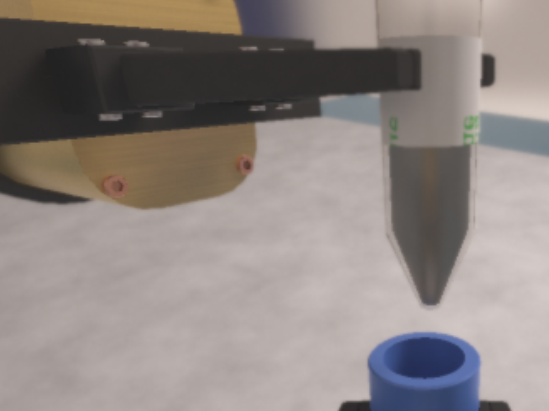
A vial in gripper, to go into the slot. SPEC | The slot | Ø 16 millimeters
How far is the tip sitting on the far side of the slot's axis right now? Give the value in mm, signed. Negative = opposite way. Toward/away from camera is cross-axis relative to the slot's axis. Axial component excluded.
-1.1
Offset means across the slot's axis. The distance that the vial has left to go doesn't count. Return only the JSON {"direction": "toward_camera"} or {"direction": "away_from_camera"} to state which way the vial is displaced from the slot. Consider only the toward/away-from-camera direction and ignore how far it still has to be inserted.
{"direction": "toward_camera"}
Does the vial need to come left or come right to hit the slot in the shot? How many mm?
Left, 1.3 mm
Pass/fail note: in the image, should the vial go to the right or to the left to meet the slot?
To the left
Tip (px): [430, 305]
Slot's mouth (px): [424, 356]
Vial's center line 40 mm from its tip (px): [429, 64]
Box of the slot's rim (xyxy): [382, 337, 465, 378]
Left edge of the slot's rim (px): [383, 356]
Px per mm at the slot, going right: 5.1
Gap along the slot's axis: 11.3 mm
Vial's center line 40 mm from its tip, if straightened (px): [429, 64]
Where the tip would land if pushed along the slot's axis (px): [431, 359]
